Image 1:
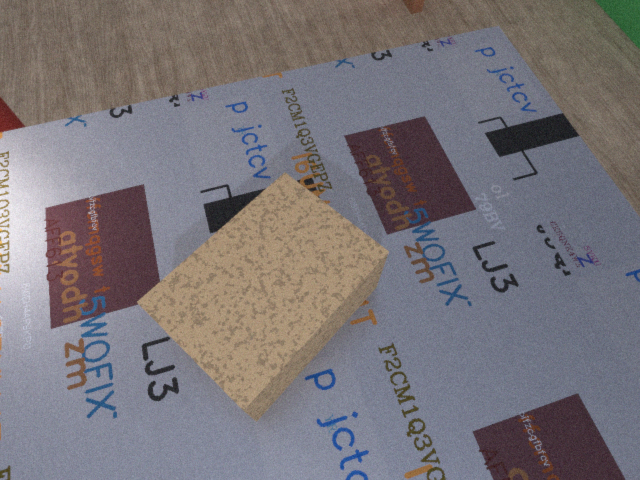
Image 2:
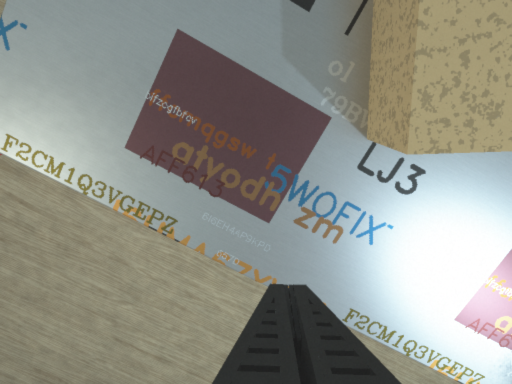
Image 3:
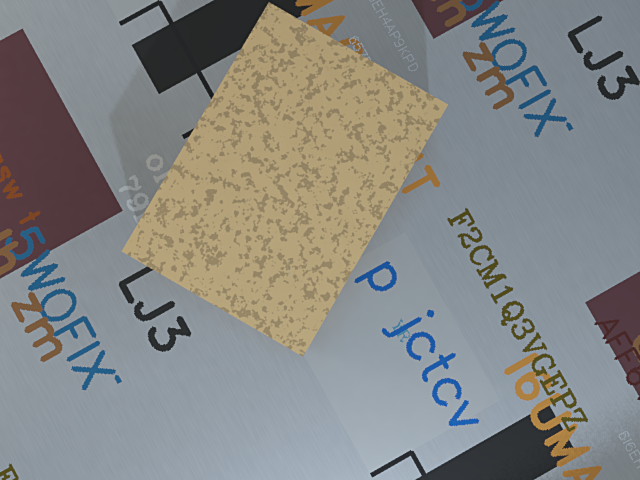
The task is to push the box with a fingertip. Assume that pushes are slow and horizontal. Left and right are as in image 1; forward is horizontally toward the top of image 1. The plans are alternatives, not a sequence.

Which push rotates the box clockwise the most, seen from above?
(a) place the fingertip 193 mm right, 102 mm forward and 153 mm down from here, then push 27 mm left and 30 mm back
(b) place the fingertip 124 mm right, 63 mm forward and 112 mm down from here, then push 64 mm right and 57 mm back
(b)
